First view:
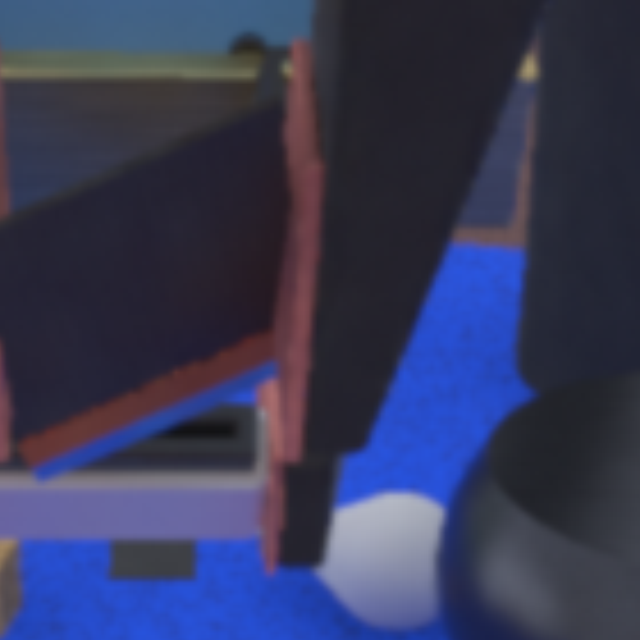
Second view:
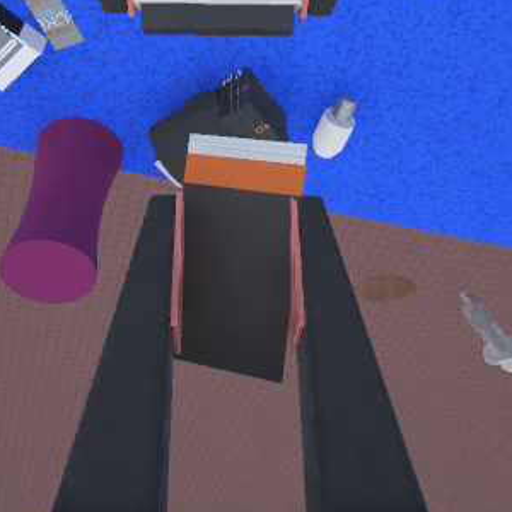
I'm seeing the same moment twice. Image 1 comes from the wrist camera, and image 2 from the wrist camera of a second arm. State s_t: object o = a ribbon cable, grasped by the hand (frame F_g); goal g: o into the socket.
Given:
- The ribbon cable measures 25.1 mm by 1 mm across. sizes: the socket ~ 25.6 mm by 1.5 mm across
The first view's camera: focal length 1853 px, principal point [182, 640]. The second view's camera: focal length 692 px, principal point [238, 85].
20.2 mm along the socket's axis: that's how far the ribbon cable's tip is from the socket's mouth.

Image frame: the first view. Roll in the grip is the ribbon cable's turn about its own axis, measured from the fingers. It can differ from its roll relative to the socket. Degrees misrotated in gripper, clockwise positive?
-23°
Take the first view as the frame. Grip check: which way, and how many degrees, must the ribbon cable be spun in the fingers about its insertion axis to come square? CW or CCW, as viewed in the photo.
CW 23°
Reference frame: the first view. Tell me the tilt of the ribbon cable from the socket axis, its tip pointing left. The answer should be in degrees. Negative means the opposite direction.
-7
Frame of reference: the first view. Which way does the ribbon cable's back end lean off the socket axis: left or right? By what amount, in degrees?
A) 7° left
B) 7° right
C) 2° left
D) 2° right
A
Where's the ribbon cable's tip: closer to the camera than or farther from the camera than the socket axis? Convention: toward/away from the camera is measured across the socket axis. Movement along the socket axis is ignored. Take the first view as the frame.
closer
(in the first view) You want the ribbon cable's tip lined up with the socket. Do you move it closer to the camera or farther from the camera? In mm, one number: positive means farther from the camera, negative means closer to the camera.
6.3
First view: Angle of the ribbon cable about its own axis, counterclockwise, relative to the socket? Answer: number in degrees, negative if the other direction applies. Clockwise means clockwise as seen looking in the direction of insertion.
23
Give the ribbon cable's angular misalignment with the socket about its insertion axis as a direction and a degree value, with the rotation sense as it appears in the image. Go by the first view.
anticlockwise 23 deg
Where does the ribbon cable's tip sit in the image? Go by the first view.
[172, 418]
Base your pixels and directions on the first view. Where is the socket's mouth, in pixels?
[104, 429]
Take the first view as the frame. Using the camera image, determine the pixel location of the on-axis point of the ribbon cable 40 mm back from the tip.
[104, 208]
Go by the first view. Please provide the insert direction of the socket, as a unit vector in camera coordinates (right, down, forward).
[-0.02, 0.23, 0.97]
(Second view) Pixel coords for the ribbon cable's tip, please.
[247, 139]
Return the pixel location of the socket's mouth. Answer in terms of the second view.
[217, 32]
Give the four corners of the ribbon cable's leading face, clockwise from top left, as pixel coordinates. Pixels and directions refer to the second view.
[190, 133], [306, 144], [308, 144], [192, 134]
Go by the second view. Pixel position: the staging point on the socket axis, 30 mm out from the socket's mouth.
[216, 187]
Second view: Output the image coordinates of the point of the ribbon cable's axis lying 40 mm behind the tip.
[221, 346]
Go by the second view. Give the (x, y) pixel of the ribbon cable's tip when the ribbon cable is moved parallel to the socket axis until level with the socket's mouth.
[247, 40]
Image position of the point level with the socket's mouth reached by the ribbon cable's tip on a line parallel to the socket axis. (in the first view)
[169, 491]
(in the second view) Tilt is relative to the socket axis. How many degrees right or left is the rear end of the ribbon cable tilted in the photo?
7° left.
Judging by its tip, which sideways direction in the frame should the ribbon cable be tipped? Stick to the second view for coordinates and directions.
Left
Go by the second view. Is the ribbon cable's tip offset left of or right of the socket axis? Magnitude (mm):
right, 6.0 mm
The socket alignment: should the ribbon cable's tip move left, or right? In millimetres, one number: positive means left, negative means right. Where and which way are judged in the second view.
6.0
